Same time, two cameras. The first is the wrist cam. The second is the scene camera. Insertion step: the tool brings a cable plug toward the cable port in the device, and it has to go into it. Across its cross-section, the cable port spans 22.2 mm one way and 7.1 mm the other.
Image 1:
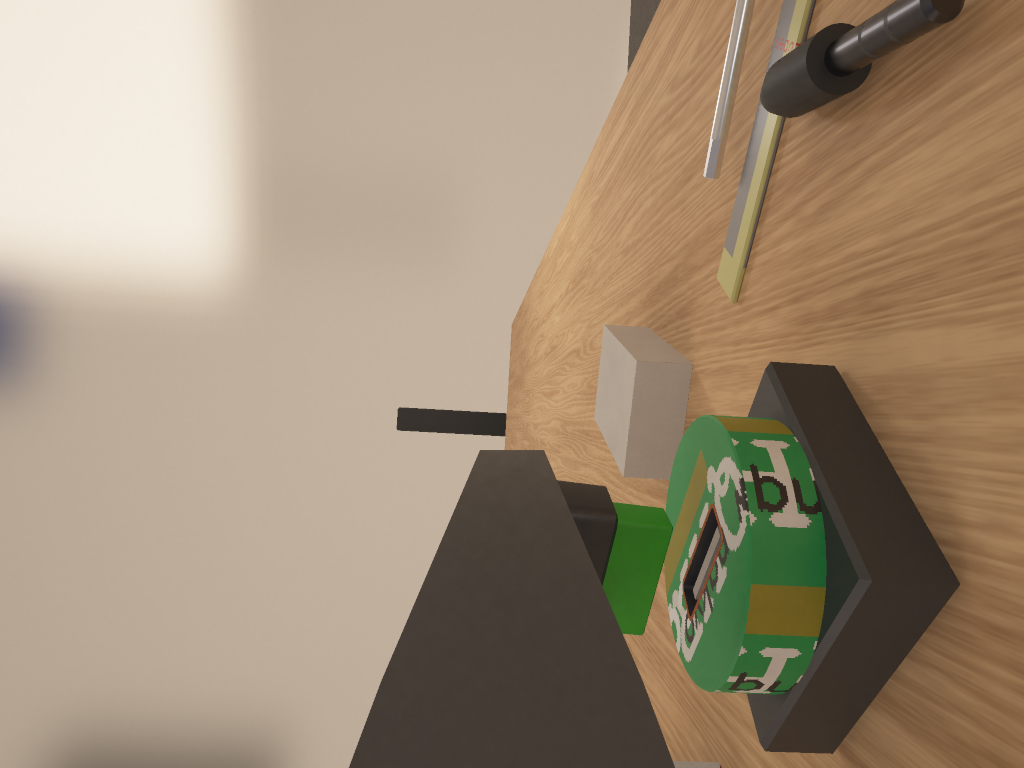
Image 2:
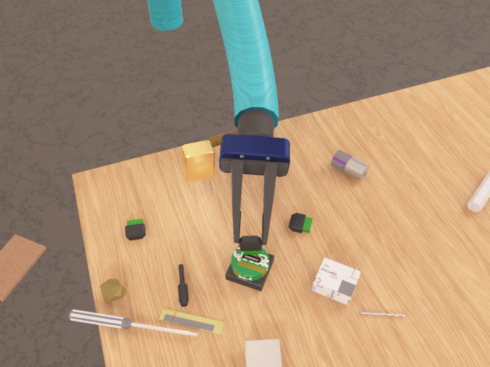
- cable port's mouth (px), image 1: (701, 564)
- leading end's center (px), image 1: (653, 572)
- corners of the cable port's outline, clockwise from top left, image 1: (712, 505), (722, 538), (690, 619), (683, 585)
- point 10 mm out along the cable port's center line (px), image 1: (644, 561)
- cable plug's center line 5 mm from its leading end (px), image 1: (624, 569)
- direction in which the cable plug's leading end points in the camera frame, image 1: [0.98, 0.14, 0.12]
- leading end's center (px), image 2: (252, 252)
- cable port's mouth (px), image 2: (251, 257)
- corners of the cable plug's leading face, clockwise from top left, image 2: (243, 250), (260, 249), (260, 254), (243, 254)
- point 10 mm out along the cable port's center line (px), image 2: (251, 253)
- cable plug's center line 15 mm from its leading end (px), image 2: (250, 245)
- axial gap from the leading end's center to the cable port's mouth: 8.8 mm
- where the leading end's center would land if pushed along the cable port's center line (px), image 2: (252, 256)
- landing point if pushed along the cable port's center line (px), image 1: (704, 574)
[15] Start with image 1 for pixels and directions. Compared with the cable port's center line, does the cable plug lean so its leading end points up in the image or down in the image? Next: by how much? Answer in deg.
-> 3° down
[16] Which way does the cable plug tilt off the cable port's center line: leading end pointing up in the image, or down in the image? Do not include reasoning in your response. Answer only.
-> down
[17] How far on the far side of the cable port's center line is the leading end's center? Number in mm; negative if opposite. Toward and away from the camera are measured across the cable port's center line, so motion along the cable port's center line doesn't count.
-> -1.6
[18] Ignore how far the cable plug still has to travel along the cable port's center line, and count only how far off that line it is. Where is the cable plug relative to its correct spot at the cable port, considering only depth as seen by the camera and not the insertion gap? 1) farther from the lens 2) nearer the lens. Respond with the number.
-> 2
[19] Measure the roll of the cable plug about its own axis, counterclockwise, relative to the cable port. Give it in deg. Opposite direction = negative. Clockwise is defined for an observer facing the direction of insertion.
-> 18
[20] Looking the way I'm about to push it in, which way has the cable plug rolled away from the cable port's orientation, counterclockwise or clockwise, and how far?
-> Counterclockwise, 18°.
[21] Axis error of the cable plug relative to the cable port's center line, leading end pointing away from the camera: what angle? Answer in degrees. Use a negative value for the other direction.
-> 5
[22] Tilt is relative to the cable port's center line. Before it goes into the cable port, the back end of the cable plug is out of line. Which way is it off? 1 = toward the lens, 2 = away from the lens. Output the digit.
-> 1
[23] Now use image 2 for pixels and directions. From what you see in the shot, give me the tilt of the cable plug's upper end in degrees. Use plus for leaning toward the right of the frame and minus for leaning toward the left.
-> -5°
